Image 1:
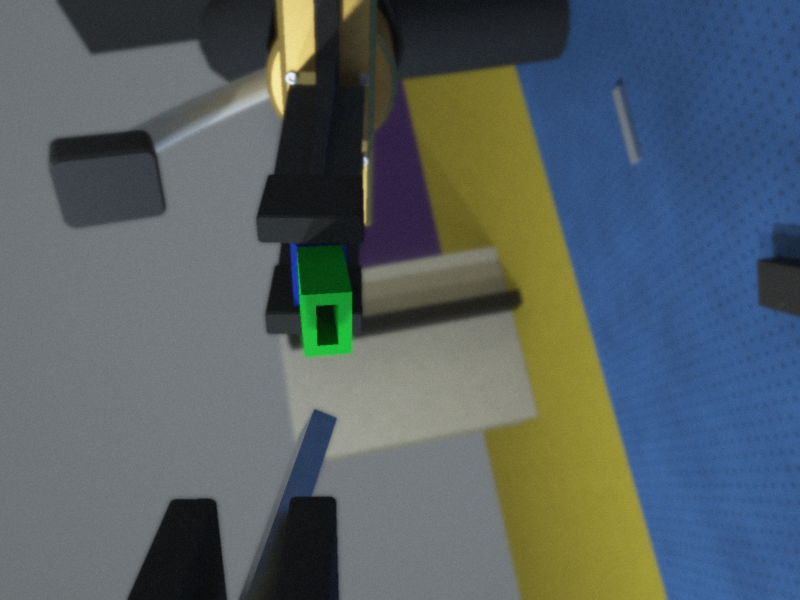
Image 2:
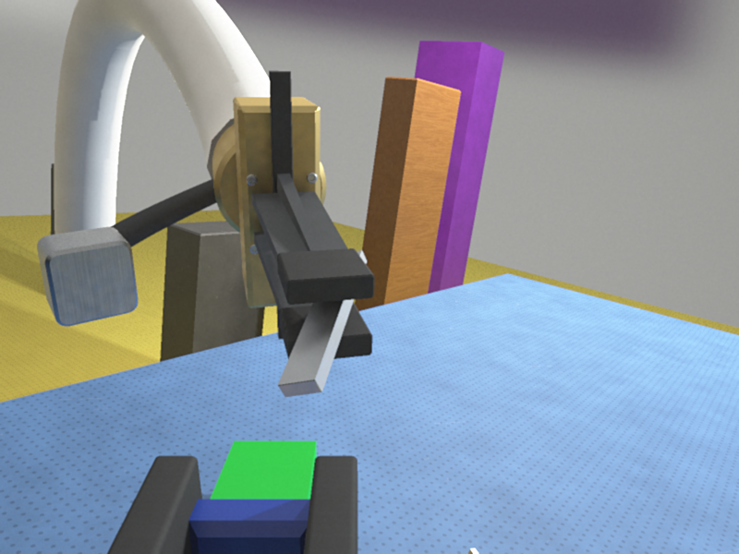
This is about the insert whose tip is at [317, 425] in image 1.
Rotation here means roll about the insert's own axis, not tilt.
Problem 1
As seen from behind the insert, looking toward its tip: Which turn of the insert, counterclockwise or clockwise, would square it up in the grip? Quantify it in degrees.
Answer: counterclockwise, 20°
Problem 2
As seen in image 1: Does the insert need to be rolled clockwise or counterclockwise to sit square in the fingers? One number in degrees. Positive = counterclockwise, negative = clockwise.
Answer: 20
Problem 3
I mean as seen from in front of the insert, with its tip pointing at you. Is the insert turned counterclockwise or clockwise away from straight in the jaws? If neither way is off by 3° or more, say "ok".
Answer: counterclockwise
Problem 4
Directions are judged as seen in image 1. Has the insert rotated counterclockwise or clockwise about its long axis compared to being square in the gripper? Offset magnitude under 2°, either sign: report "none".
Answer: clockwise
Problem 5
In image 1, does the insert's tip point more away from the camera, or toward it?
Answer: away
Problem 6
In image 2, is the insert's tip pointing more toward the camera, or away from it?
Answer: toward
